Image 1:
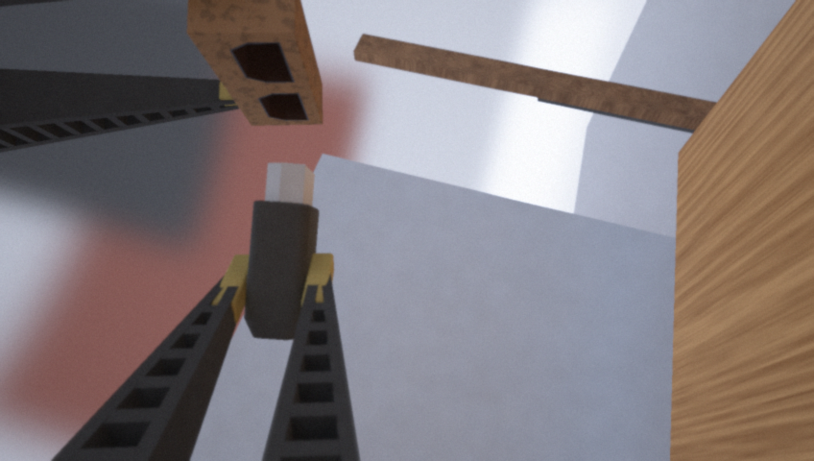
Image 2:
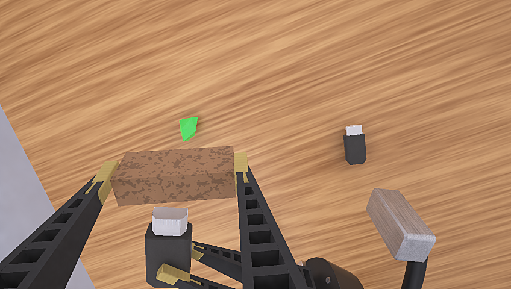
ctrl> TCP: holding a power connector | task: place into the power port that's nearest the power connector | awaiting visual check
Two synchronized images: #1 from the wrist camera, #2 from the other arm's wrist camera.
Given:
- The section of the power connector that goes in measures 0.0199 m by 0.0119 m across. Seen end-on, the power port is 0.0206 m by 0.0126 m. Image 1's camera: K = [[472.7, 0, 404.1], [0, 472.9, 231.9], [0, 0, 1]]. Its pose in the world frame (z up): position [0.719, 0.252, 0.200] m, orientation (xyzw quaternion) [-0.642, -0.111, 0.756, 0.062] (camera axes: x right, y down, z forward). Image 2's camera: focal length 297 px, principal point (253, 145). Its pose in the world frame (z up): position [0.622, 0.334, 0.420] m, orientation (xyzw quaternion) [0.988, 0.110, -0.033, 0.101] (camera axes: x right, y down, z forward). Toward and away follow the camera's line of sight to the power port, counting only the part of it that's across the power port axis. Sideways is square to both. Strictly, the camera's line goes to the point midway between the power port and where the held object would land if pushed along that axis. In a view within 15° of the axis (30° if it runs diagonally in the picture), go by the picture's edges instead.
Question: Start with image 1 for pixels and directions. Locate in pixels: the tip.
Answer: (291, 167)
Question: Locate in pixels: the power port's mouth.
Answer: (283, 107)
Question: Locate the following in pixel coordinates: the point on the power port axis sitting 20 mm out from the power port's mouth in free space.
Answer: (283, 165)
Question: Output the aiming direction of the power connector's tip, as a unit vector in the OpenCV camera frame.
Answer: [0.08, -1.00, 0.02]
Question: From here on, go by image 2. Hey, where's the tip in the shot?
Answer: (169, 212)
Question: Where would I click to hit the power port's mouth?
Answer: (155, 186)
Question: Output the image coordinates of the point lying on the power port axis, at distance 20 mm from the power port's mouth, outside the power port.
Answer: (162, 214)
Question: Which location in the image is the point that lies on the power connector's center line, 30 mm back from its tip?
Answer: (169, 253)
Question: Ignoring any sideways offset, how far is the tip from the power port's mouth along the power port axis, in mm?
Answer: 21.9 mm
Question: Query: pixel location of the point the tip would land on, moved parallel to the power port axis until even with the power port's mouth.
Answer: (163, 182)
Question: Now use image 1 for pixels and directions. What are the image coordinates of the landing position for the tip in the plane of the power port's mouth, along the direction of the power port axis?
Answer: (291, 103)
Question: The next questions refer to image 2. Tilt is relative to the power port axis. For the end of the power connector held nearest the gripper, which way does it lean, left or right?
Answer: left
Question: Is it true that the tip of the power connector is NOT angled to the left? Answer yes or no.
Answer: yes
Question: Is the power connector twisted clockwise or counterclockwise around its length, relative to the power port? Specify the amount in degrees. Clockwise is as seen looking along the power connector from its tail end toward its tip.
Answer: clockwise, 0.2°
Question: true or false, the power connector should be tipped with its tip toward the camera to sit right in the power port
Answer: true
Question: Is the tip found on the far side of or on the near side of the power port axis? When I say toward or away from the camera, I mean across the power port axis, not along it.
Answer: far side
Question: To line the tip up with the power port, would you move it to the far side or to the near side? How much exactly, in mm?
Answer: near side, 2.0 mm
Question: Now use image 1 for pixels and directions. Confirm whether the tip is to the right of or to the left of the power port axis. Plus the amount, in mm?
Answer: right, 2.5 mm
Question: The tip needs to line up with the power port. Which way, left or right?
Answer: left
